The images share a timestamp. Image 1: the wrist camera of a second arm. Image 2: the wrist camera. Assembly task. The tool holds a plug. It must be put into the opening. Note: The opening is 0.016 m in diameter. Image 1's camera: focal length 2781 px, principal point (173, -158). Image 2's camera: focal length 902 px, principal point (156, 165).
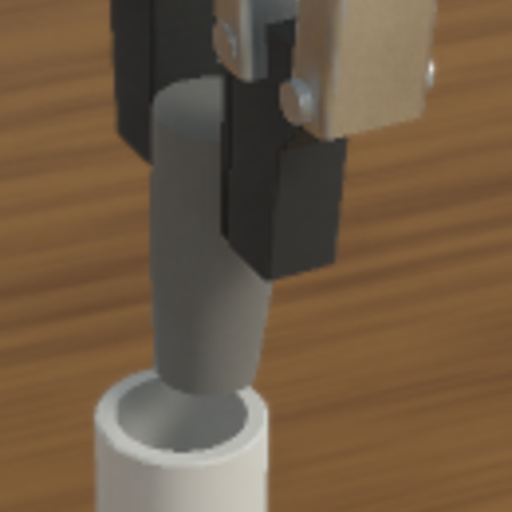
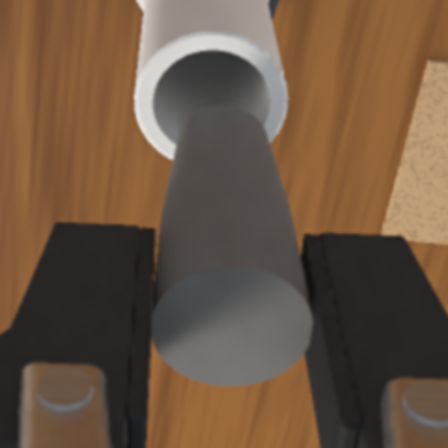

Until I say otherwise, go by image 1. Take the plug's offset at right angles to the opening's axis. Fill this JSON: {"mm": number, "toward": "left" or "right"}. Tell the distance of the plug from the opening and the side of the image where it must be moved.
{"mm": 2.8, "toward": "left"}

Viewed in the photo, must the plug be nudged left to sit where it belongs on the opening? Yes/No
Yes

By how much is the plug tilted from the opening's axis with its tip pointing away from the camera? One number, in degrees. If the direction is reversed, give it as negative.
-1

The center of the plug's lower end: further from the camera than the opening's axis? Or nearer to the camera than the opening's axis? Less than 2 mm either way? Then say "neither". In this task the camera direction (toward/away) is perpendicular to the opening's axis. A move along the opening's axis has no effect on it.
Further

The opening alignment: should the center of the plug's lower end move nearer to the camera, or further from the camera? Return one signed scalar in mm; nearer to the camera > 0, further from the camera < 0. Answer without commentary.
+3.3

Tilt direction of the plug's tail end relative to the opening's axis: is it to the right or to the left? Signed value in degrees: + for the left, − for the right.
-3
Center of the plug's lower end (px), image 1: (205, 368)
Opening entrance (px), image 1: (181, 412)
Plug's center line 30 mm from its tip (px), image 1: (220, 147)
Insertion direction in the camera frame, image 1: [0.00, 0.92, 0.39]
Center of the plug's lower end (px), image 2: (222, 145)
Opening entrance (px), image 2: (211, 104)
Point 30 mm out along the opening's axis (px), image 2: (218, 229)
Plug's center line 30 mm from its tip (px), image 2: (229, 295)
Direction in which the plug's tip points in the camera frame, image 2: [0.04, -0.55, 0.84]
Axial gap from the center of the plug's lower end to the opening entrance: 4.2 mm
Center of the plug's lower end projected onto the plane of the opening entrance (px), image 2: (221, 131)
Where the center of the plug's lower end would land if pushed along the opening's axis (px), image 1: (205, 397)
